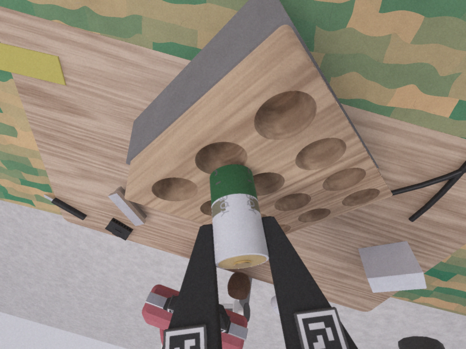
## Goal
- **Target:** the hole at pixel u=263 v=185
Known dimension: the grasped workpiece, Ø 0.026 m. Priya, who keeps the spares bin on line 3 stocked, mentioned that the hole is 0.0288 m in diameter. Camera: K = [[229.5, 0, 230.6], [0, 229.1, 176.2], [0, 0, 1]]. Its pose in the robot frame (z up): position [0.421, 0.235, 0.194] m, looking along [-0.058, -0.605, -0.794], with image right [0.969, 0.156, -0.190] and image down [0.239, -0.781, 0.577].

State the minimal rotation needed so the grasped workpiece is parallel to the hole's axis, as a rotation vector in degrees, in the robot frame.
[0, 0, 0]
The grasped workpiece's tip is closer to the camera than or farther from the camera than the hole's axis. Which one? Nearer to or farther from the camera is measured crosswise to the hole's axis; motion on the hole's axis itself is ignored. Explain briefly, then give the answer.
Tip at (231, 177), hole at (263, 185)
Gap along the axis ≈ 1.4 mm
Pushed straight in, it lands at (230, 175)
Its miss has a component of 15.4 px closer to the camera
Scale that way ≈ 0.85 px/mm
Offset = 15.4 / 0.85 = 18.1 mm
=> closer
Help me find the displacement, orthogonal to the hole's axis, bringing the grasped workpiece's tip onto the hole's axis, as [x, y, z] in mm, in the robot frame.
[21.5, -10.0, -11.1]
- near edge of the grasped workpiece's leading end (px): (227, 164)
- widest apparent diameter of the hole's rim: 44 px
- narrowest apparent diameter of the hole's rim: 22 px
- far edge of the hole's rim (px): (263, 195)
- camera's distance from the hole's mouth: 15.4 cm
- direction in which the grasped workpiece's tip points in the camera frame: [-0.11, -0.82, 0.56]
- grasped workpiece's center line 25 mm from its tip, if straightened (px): (236, 214)
